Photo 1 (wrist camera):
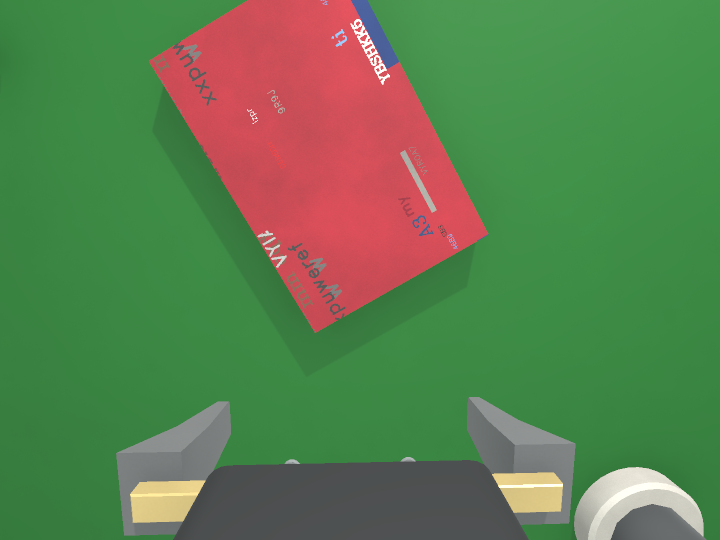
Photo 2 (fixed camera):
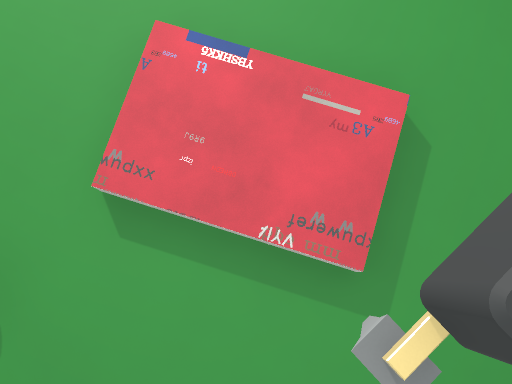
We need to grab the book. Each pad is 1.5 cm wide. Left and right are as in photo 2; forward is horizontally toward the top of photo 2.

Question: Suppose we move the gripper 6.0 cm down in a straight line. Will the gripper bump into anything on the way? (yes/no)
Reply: no
